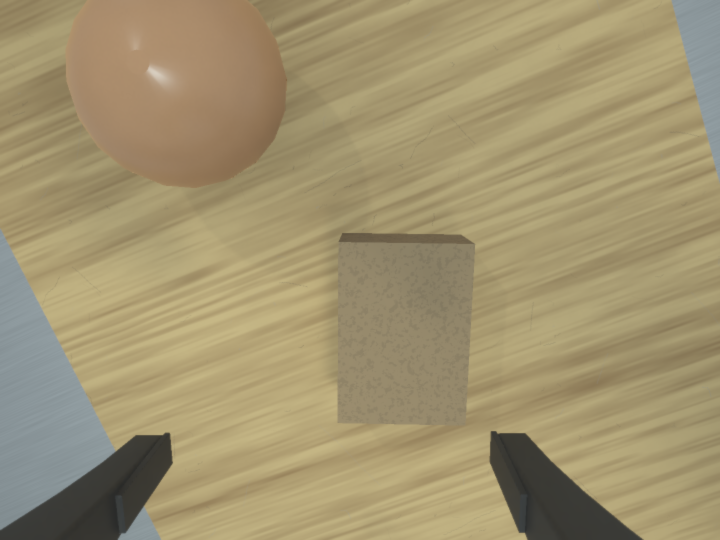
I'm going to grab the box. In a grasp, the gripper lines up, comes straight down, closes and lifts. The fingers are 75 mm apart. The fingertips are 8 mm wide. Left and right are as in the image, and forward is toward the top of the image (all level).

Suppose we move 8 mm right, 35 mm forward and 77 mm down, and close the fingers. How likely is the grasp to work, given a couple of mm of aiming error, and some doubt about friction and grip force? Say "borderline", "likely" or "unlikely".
likely
